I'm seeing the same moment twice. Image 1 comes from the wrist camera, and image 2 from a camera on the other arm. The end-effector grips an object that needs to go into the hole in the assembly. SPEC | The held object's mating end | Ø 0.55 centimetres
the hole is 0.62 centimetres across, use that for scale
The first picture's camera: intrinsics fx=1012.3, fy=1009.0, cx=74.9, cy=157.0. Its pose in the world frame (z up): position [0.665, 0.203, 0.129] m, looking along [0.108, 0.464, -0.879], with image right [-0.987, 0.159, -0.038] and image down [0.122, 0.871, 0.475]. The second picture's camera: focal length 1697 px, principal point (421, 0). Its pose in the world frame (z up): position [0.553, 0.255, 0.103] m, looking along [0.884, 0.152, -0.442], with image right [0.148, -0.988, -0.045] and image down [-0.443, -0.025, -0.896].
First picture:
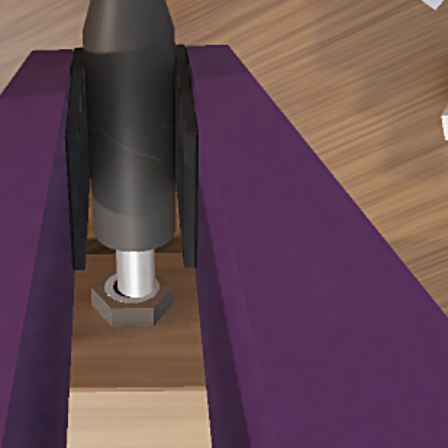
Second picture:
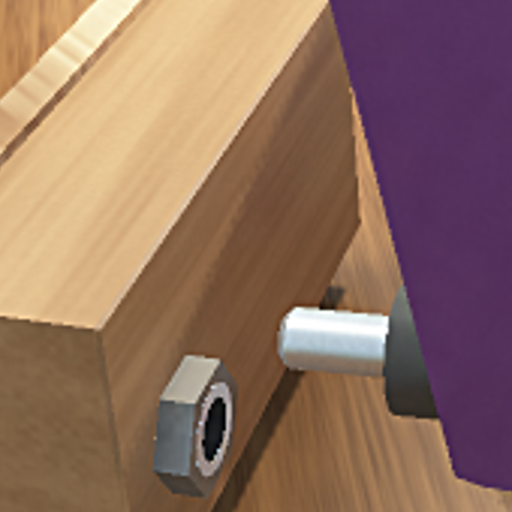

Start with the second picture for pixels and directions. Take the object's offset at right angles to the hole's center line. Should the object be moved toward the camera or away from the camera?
away from the camera
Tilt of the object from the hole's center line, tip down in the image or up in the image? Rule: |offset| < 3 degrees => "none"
none
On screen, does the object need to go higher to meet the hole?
No
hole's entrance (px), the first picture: (131, 286)
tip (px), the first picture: (136, 289)
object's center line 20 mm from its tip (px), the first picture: (132, 173)
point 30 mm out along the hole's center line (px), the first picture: (127, 120)
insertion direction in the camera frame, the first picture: [0.05, 0.88, 0.47]
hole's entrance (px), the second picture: (214, 429)
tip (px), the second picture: (285, 337)
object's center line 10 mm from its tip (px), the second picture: (391, 347)
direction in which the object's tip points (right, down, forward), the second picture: [-0.96, -0.04, 0.26]
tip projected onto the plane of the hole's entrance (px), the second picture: (197, 325)
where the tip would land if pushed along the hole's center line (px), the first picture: (137, 336)
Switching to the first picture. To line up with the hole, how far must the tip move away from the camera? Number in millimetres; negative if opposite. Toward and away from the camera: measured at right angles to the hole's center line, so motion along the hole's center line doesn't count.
12.8
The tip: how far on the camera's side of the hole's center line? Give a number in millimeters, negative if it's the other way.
12.8
